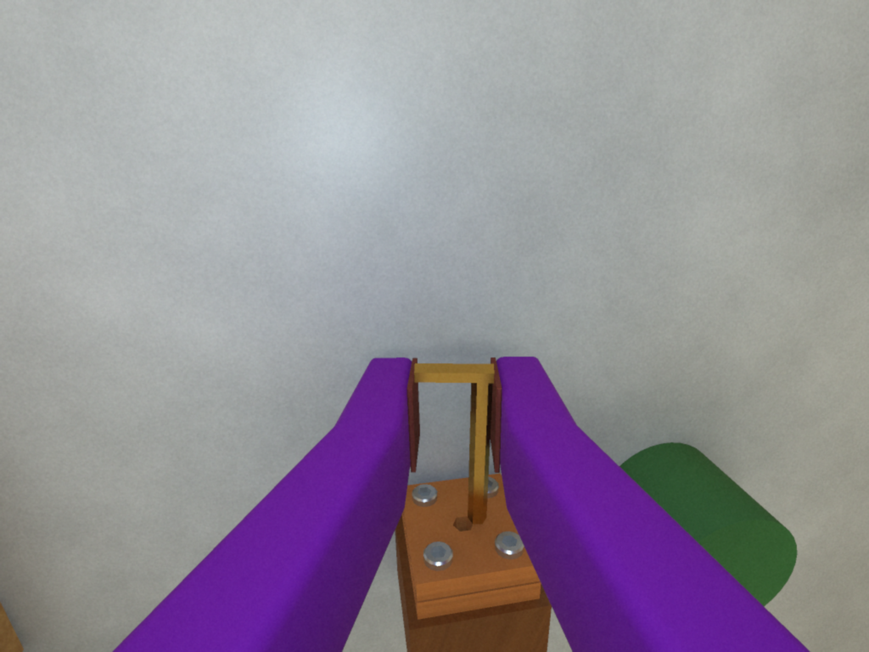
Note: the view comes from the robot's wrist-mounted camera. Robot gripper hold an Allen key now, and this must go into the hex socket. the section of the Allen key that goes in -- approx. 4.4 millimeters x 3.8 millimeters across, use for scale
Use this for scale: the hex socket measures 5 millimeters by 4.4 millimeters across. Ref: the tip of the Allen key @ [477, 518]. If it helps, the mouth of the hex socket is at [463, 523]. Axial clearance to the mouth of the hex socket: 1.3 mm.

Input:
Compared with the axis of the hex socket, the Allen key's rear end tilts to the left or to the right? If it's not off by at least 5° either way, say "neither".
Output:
neither

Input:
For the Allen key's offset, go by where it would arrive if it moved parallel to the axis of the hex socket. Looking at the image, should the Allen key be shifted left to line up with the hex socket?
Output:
Yes

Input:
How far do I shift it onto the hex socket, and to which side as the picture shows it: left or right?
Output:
3.2 mm to the left

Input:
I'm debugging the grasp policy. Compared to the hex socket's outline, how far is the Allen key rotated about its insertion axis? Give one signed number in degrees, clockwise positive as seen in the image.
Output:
12°

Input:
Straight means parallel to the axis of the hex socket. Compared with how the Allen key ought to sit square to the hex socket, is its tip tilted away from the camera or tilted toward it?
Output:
Away from the camera

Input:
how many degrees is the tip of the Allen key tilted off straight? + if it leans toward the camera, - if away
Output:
-2°

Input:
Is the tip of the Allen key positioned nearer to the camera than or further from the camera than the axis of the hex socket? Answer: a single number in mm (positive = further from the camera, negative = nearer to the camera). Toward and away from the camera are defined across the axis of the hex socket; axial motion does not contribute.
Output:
0.5

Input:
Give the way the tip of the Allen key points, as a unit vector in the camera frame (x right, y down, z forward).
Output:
[0.01, 0.91, 0.41]

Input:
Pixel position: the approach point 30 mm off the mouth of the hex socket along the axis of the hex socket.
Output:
[464, 412]

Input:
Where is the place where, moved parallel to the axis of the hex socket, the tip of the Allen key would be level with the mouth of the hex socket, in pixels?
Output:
[476, 522]

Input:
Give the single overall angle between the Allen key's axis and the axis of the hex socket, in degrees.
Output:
2
